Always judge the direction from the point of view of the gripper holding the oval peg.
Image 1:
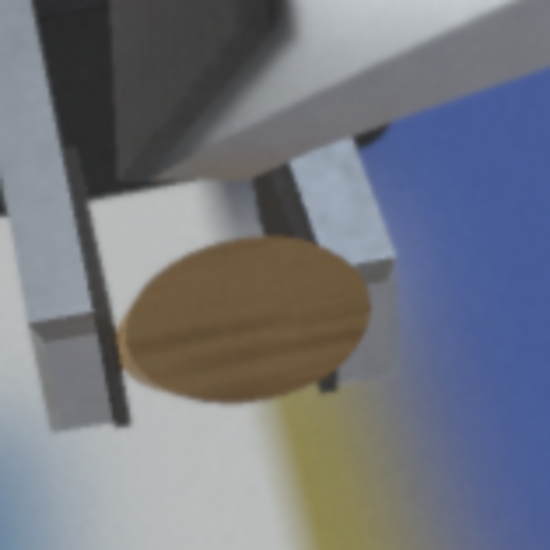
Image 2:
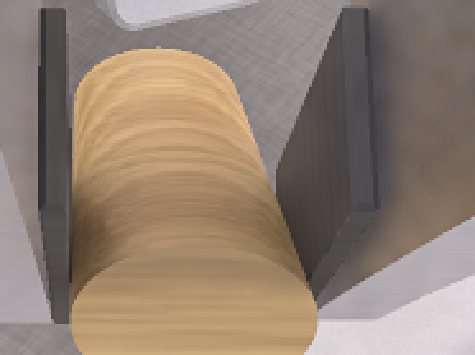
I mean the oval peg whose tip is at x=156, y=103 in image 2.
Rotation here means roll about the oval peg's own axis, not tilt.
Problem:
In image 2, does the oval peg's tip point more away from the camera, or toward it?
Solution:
Away
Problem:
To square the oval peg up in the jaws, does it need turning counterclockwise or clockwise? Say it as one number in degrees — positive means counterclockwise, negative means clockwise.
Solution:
1
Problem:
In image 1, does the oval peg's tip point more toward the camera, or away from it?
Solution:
Toward
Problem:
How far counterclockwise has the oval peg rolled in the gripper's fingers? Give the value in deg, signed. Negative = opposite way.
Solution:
-1
